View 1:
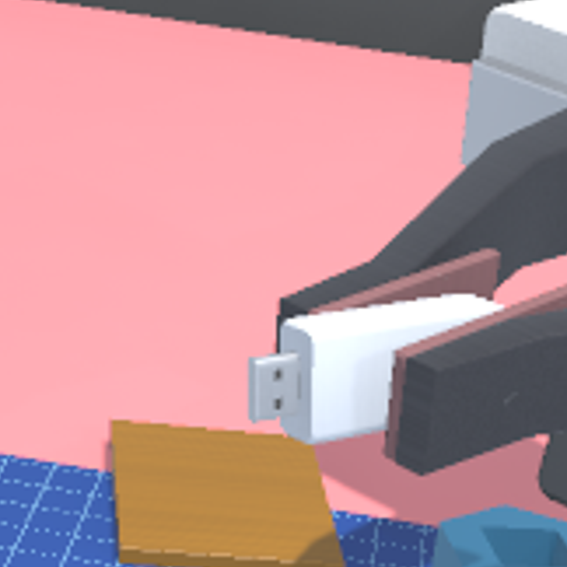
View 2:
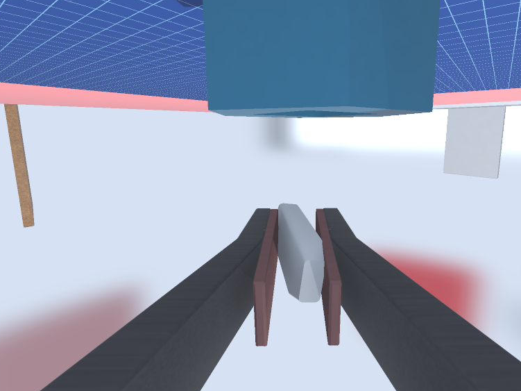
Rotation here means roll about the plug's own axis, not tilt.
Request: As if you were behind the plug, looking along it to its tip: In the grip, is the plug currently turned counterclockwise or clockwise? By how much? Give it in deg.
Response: Clockwise, 9 deg
